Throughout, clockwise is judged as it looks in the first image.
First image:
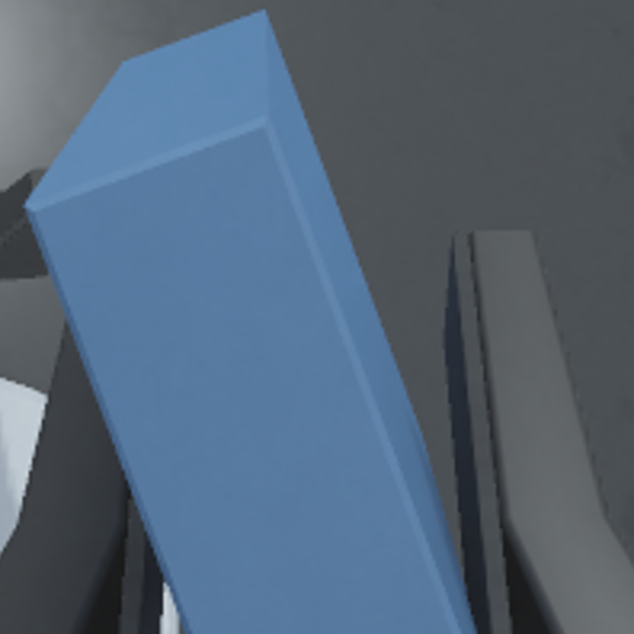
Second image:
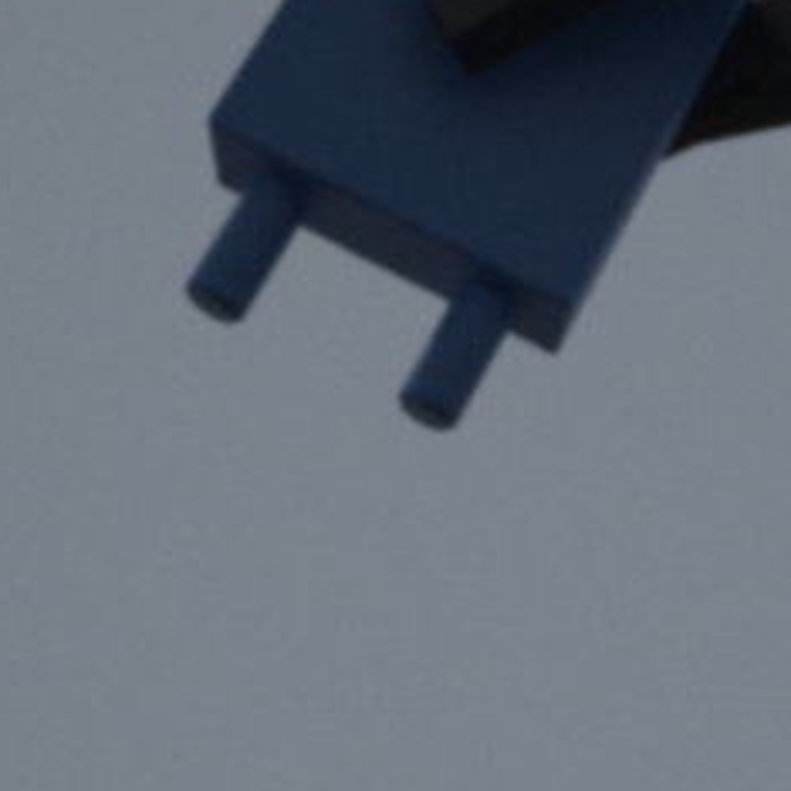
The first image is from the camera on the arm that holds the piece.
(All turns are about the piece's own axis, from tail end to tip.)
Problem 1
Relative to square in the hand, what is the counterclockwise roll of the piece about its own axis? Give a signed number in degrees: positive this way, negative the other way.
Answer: 19

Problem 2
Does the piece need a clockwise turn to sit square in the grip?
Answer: yes

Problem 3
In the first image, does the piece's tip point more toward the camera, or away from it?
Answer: away
